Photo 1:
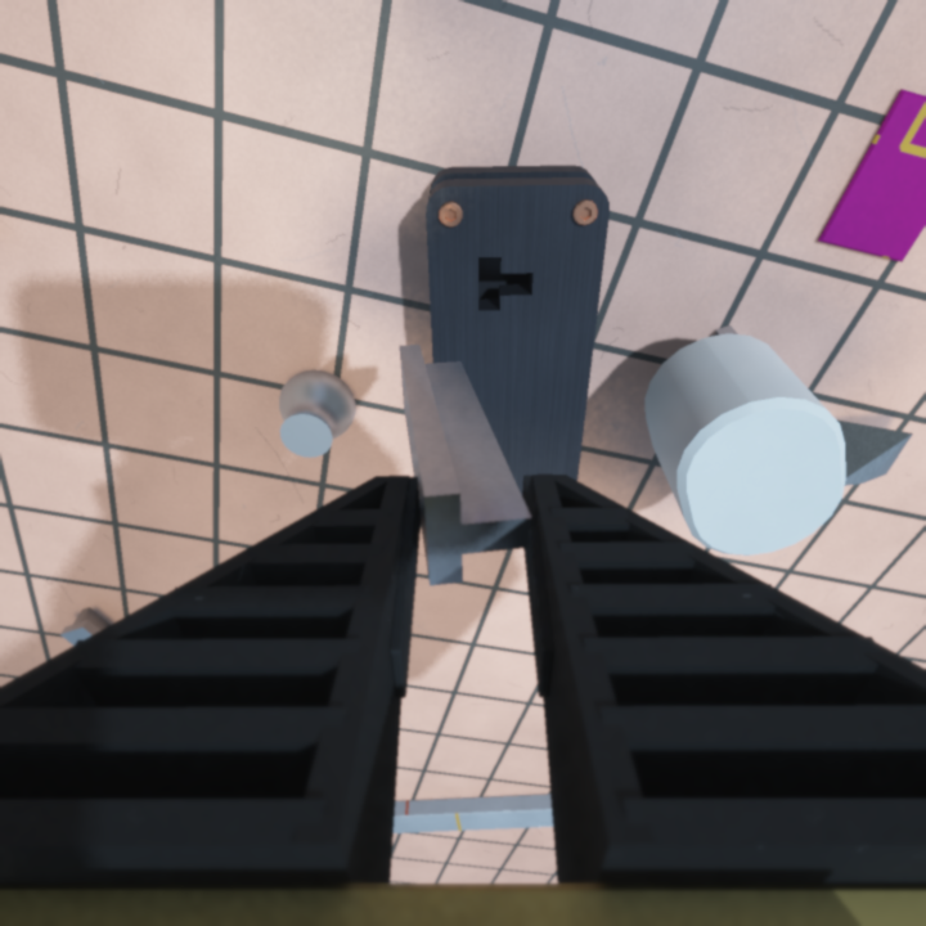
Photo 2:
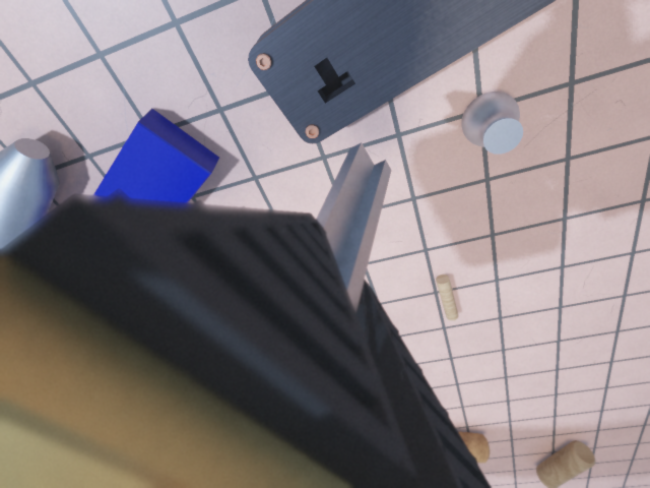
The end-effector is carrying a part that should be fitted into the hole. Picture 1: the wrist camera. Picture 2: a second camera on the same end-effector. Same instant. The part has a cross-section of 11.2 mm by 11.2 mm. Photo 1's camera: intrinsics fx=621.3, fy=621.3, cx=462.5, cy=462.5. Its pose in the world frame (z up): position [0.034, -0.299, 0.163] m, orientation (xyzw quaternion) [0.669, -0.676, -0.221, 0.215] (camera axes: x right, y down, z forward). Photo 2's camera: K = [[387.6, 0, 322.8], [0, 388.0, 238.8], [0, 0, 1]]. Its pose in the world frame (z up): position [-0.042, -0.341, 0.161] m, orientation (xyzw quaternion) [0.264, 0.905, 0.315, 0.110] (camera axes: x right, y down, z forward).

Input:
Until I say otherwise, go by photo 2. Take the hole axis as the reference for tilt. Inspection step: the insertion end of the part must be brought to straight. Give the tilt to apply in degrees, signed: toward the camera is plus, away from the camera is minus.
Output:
3°

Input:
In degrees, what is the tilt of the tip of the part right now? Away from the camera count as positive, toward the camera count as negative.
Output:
+3°

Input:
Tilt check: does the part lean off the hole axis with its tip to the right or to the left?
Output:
right

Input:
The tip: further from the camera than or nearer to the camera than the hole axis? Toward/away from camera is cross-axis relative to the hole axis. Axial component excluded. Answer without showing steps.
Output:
further

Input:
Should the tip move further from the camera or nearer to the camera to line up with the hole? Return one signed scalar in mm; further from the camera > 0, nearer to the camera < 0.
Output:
-12.4
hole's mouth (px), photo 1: [505, 284]
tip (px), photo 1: [431, 373]
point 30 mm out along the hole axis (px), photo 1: [513, 339]
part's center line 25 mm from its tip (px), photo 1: [446, 424]
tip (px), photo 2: [365, 161]
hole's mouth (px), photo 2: [330, 78]
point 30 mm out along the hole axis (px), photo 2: [328, 110]
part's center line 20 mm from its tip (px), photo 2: [352, 196]
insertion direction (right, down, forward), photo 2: [0.03, -0.63, 0.78]
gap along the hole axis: 38.7 mm
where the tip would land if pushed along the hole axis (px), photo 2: [359, 111]
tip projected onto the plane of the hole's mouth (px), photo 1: [438, 296]

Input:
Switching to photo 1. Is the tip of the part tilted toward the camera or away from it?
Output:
away

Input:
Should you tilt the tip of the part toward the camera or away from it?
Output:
toward

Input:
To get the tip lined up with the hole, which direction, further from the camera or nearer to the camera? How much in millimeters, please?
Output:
2.5 mm nearer
